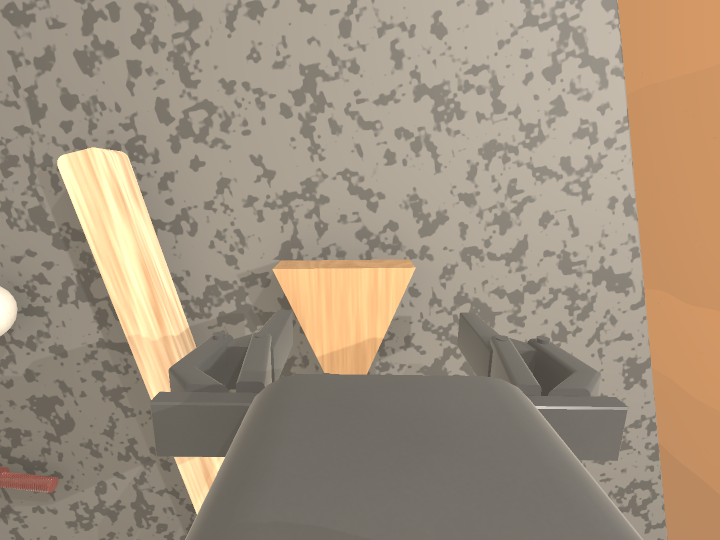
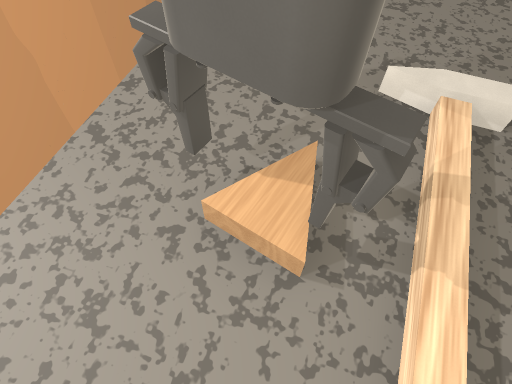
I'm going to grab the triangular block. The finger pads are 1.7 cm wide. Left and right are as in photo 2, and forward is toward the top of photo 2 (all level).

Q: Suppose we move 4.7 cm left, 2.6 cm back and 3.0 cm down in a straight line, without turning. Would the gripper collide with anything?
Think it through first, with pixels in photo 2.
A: Path of the gripper's tip: [256, 176] to [176, 239]
Height above the table: 2.6 cm to -0.3 cm
After 1.3 cm, a finger hits the triangular block at [309, 218].
Answer: Yes
